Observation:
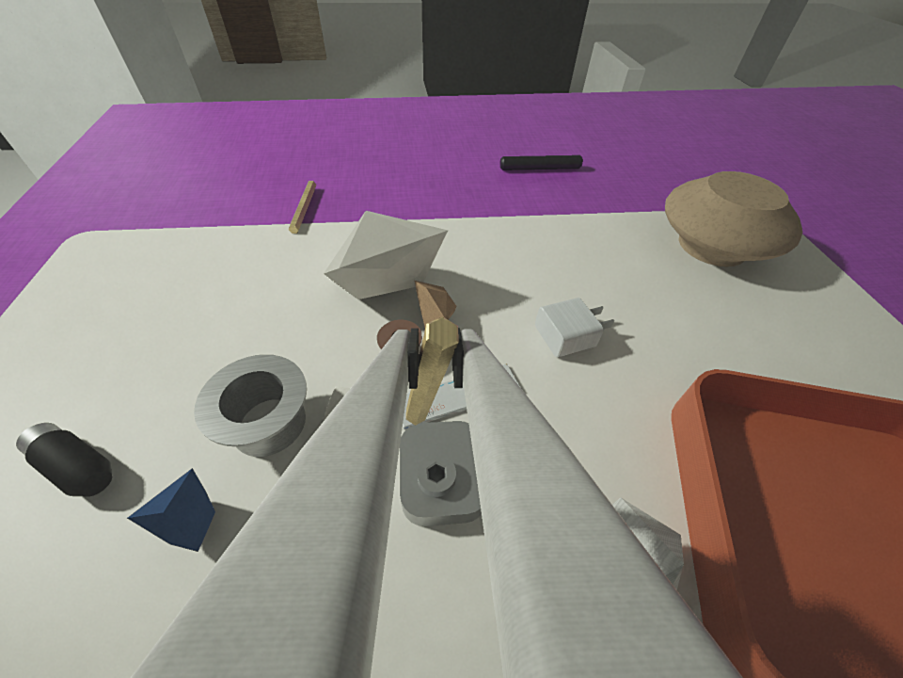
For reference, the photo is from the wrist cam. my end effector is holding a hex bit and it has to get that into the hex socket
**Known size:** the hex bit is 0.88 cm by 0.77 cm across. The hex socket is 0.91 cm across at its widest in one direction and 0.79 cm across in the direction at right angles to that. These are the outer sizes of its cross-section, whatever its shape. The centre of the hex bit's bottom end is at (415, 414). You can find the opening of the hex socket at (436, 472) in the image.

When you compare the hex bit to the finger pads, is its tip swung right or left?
Left
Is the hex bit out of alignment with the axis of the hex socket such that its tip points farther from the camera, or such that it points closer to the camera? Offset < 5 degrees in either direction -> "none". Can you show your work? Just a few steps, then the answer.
Tip at (415, 414)
50 mm back along its center line: (430, 369)
If it were straight, that would be at (409, 331)
The difference has a component of 34.3 px closer to the camera
At about 2.64 px/mm, that's 34.3 / 2.64 = 13.0 mm
Its upper end leans asin(13.0 / 50) = 15° that way, so its tip points farther from the camera
=> Farther
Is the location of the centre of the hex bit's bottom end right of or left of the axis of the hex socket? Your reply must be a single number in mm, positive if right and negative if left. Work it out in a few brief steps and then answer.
Tip at (415, 414), hex socket at (436, 472)
Gap along the axis ≈ 43.3 mm
Pushed straight in, it lands at (419, 460)
Its miss has a component of 16.9 px left
Scale that way ≈ 2.12 px/mm
Offset = 16.9 / 2.12 = 8.0 mm
=> -8.0
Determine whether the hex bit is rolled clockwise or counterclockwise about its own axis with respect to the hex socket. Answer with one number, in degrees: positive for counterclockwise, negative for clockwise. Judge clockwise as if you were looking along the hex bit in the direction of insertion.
-3
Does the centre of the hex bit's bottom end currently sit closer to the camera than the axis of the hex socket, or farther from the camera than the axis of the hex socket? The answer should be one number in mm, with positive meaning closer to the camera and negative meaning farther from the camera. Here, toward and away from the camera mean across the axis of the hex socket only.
-6.3
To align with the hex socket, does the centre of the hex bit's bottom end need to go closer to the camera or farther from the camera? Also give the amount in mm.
Closer, 6.3 mm
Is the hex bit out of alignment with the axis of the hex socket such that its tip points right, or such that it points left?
Left
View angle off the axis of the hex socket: 22 degrees
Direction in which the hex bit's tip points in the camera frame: [-0.16, 0.43, 0.89]
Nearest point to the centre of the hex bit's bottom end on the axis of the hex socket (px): (436, 427)
